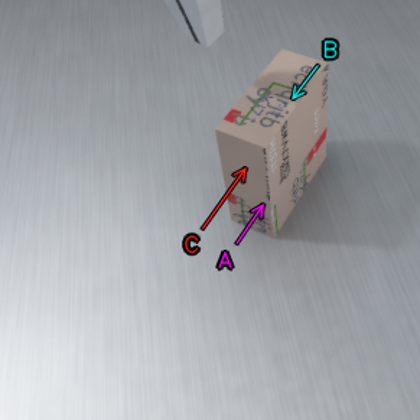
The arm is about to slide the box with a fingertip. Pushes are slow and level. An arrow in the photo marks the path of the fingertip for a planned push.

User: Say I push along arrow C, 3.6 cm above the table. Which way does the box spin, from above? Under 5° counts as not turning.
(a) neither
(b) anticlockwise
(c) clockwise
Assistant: c
